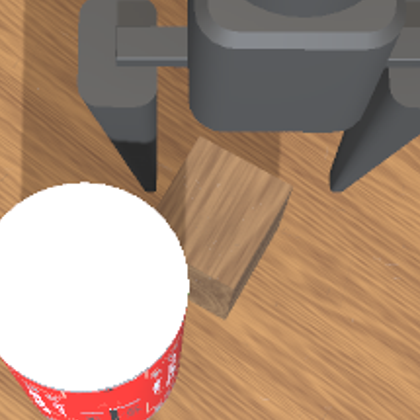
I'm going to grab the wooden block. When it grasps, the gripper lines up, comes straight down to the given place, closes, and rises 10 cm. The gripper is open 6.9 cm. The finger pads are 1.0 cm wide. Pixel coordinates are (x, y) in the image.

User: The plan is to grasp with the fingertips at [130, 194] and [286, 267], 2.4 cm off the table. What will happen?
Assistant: It's held firmly, and lifts cleanly.
